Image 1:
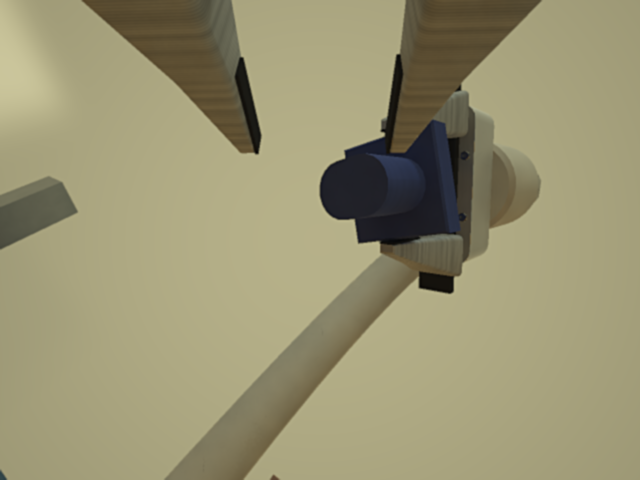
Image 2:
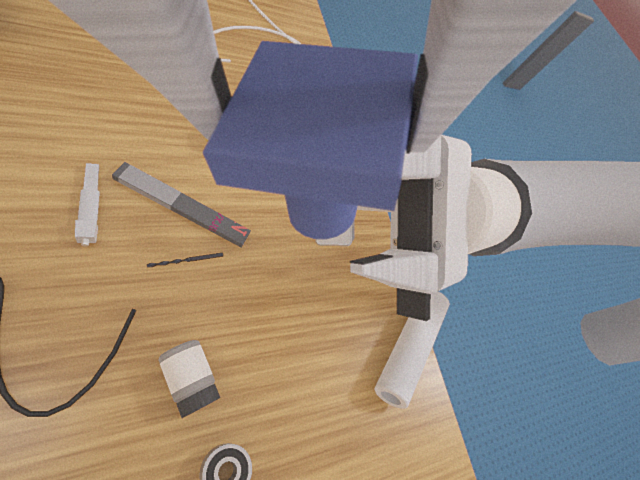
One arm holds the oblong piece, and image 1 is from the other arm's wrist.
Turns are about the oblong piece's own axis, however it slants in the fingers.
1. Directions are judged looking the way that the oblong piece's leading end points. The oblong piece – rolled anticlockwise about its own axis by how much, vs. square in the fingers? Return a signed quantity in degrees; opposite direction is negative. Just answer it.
-10
